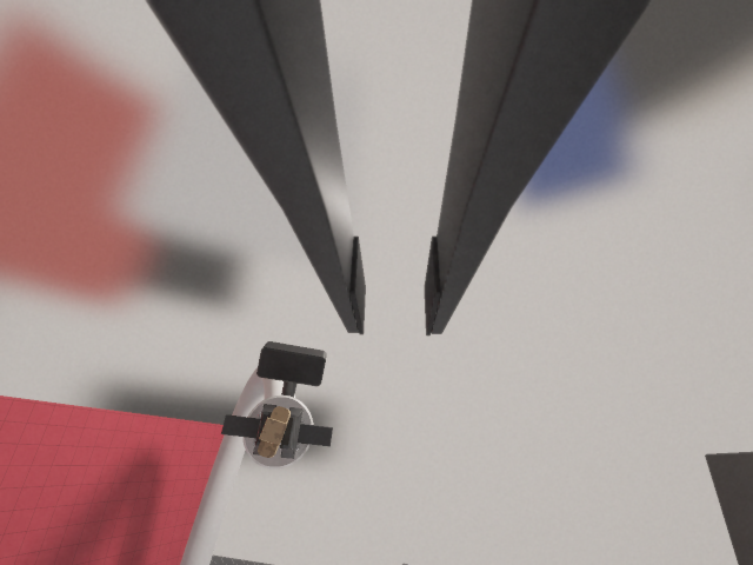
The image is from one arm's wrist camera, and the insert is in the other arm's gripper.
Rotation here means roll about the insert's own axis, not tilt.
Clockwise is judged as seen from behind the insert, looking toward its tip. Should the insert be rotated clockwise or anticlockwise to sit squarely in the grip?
Clockwise
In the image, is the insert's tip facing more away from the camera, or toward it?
Toward
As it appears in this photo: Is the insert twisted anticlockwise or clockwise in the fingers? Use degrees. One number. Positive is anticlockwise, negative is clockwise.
-11
